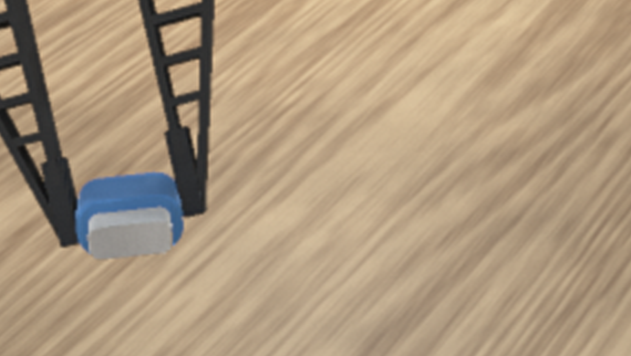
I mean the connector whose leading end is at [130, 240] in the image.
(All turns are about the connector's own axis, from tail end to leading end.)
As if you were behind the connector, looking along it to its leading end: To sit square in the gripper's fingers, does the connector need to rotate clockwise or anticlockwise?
clockwise
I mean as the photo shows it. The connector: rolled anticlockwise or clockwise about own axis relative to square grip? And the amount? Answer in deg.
9° clockwise
